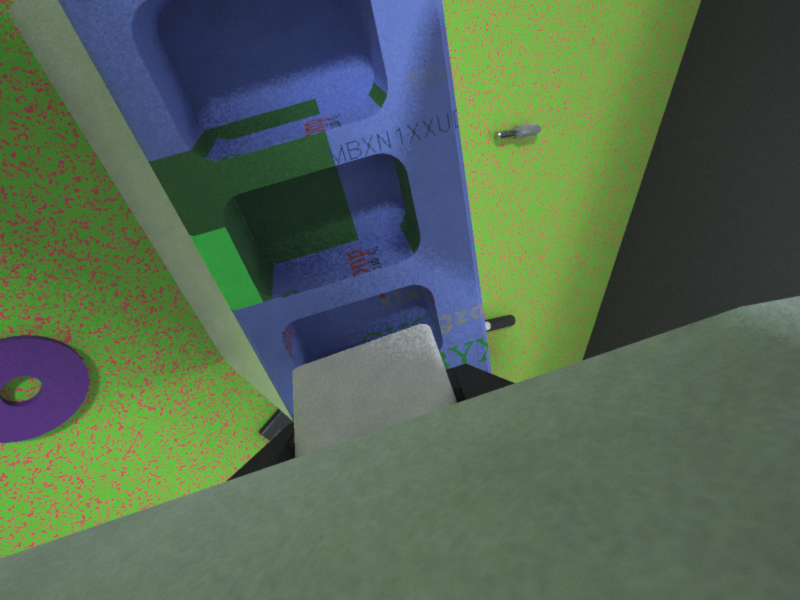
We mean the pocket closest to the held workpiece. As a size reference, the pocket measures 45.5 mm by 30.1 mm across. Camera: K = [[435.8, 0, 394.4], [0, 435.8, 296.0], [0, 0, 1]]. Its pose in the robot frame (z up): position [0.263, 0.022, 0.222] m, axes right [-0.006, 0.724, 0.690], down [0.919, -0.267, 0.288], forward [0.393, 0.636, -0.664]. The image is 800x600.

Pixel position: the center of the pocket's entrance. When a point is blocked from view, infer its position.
[366, 341]
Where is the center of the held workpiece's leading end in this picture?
[371, 368]
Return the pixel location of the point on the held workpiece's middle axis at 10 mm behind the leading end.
[377, 399]
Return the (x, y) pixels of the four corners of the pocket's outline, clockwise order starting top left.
[274, 326], [429, 279], [445, 354], [310, 397]
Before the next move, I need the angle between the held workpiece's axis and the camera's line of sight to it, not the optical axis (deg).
52
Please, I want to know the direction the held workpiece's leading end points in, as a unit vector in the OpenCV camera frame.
[-0.20, -0.67, 0.72]
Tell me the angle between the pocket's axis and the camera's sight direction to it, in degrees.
39
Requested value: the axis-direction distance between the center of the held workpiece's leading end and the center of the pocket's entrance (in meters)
0.015
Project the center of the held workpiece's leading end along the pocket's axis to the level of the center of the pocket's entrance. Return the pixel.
[363, 335]
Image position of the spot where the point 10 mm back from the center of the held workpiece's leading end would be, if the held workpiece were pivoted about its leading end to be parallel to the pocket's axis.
[377, 395]
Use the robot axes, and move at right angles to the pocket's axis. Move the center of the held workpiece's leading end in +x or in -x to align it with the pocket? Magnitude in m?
0.002 m +x
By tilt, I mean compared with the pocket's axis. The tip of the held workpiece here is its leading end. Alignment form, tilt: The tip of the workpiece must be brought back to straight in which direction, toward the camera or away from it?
The tip must be brought back 9° away from the camera.
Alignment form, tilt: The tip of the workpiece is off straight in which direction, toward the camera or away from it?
The tip is off straight by 9° toward the camera.
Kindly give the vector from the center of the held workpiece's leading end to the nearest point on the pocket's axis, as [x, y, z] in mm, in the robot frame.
[2.2, 0.9, 0.1]
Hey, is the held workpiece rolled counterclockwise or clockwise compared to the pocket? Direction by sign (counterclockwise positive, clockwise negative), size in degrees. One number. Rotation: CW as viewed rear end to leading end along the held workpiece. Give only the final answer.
+5
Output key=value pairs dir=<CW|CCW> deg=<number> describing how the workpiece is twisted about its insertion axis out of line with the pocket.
dir=CCW deg=5
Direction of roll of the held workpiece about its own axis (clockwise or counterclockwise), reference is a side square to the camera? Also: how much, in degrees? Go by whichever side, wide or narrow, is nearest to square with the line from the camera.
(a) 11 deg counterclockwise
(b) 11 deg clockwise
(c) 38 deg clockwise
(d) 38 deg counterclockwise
a
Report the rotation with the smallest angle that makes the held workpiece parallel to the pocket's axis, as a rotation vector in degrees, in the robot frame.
[0, -8, -5]
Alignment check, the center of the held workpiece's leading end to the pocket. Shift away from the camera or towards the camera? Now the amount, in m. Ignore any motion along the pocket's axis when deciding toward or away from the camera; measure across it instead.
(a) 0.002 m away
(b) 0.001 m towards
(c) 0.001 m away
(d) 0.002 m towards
a
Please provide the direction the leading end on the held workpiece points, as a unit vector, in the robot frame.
[-0.33, 0.49, -0.81]
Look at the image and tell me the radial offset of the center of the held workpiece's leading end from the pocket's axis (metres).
0.002
